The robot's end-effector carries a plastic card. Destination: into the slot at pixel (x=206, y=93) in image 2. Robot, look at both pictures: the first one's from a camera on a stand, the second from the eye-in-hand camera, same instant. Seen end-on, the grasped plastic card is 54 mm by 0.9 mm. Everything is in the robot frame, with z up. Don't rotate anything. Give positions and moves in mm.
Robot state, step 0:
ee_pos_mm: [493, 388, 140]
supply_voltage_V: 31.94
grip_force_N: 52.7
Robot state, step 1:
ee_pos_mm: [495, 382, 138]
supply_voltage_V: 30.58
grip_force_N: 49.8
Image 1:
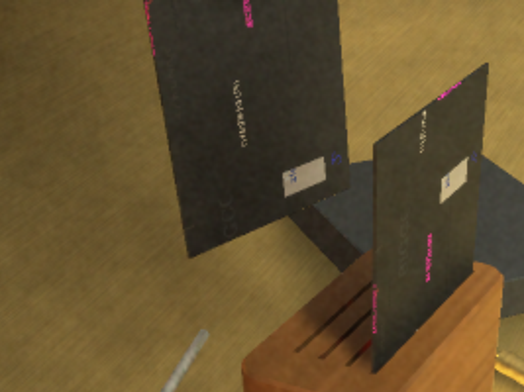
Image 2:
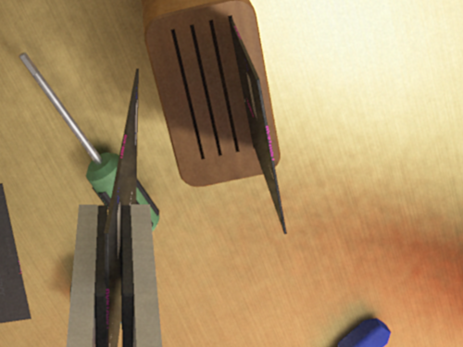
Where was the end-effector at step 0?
[493, 388, 140]
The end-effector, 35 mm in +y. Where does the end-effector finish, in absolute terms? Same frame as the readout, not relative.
[495, 417, 138]
